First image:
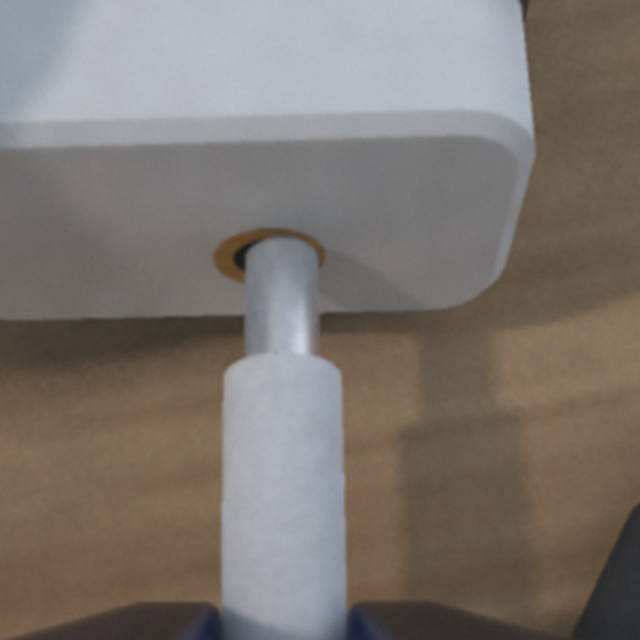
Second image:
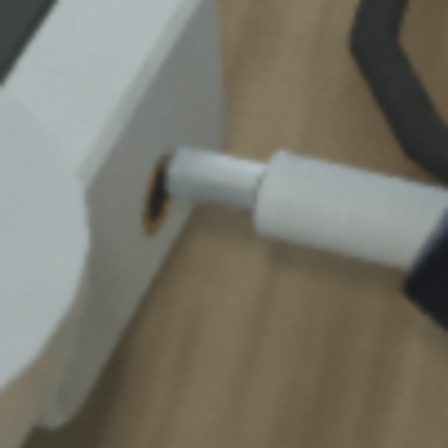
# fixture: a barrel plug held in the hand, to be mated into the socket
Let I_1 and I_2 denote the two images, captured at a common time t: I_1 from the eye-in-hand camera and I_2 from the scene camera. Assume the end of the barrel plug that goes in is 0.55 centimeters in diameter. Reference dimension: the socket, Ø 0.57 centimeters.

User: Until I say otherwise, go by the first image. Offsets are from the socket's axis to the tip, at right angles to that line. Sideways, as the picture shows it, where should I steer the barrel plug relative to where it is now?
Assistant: Further left
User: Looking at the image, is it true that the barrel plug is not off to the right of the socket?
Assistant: No
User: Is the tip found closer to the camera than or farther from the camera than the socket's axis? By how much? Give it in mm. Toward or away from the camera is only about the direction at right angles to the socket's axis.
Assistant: Closer, 3.0 mm
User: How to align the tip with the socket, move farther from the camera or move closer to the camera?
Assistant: Farther
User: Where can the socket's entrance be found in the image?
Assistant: (269, 257)
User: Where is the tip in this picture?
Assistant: (281, 248)
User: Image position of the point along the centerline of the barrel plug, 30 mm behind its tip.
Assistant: (283, 628)
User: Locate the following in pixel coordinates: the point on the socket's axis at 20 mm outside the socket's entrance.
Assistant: (274, 495)
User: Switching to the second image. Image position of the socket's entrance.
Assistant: (158, 195)
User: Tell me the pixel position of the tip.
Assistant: (170, 169)
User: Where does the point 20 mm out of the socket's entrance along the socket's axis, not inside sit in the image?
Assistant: (342, 236)
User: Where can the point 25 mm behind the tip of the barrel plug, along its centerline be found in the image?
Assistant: (400, 223)
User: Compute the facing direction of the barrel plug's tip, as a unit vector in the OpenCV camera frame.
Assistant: [-0.96, -0.20, 0.19]
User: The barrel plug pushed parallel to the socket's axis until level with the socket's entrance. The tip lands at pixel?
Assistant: (160, 167)
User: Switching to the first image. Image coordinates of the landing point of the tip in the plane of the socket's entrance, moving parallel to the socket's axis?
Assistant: (281, 236)
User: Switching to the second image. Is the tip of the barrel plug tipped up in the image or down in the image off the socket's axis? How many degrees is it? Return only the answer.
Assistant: Up, 1°
